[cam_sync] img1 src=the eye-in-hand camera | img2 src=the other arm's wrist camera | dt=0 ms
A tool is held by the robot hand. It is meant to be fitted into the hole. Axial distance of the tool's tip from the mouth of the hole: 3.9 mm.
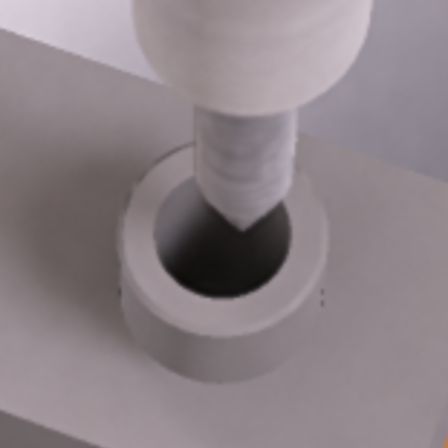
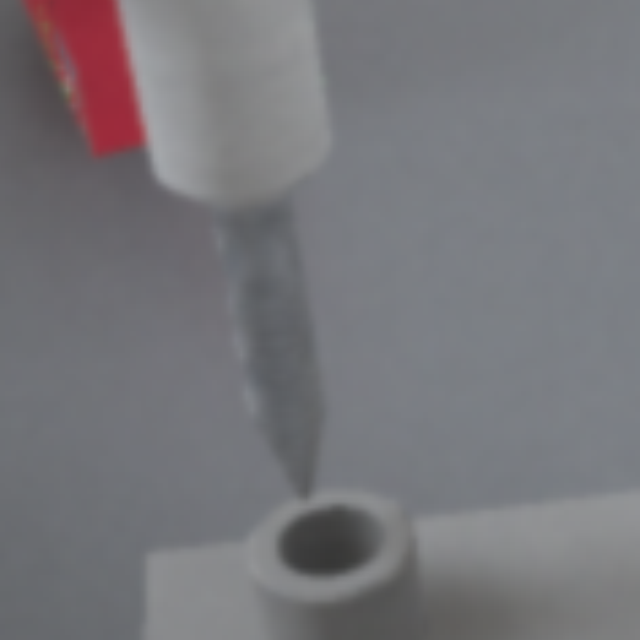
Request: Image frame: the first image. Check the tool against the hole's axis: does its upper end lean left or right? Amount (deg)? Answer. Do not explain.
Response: 0.0 degrees

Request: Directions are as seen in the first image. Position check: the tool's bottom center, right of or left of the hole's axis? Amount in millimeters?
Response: 1.2 mm right

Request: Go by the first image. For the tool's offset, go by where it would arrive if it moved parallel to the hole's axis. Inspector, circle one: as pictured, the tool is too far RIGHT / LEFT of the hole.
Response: Right

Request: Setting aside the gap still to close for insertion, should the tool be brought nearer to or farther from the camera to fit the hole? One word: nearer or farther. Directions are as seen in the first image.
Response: farther
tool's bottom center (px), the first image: [242, 223]
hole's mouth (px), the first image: [222, 233]
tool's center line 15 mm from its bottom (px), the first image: [246, 122]
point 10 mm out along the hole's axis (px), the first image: [223, 170]
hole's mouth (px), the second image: [330, 540]
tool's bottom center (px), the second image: [305, 499]
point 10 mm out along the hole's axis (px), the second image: [312, 436]
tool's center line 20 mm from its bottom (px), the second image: [264, 274]
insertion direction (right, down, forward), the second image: [0.10, 0.73, 0.68]
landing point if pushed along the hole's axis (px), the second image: [312, 539]
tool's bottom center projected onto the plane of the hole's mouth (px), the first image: [241, 247]
